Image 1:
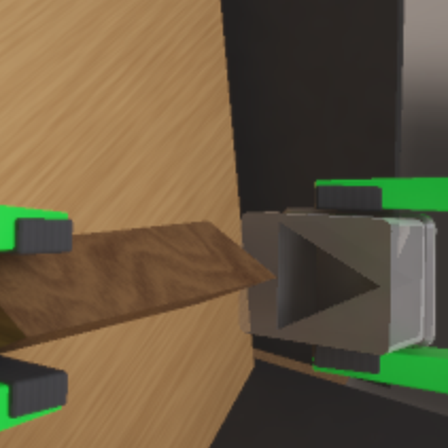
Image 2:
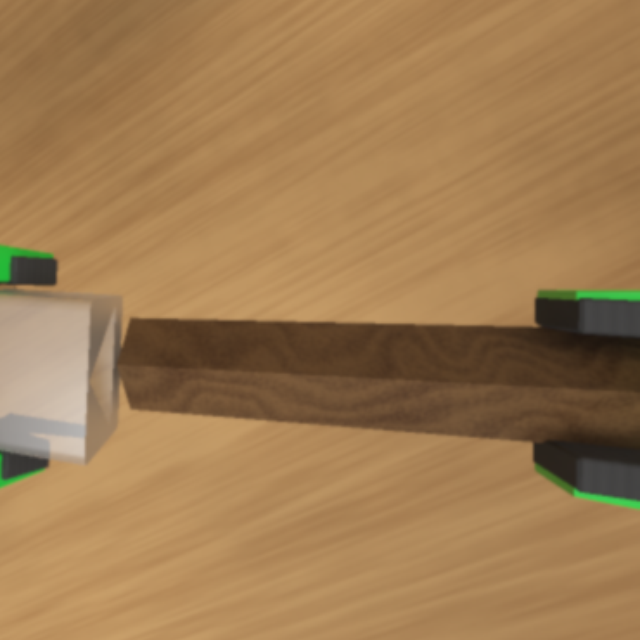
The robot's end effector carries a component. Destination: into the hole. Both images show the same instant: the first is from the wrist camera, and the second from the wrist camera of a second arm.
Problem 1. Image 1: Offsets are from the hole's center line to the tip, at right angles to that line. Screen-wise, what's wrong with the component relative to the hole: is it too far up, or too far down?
It's too far up on the screen.
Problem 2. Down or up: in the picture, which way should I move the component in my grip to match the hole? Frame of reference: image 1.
down
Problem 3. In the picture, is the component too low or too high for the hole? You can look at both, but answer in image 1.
It's too high in the picture.
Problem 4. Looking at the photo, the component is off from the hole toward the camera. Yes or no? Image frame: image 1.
No
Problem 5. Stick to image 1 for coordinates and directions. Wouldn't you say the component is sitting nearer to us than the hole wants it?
No
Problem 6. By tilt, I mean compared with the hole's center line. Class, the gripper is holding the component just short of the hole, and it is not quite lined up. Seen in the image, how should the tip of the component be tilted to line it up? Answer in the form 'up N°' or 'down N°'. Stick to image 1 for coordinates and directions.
down 3°
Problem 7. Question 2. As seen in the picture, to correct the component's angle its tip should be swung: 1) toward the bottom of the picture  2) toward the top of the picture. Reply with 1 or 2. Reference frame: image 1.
1
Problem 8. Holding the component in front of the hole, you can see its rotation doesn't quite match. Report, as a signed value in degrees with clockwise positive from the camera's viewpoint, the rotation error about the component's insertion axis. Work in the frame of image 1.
+6 degrees
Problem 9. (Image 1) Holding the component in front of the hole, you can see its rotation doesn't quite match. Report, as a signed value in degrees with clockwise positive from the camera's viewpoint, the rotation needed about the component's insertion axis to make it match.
-6 degrees
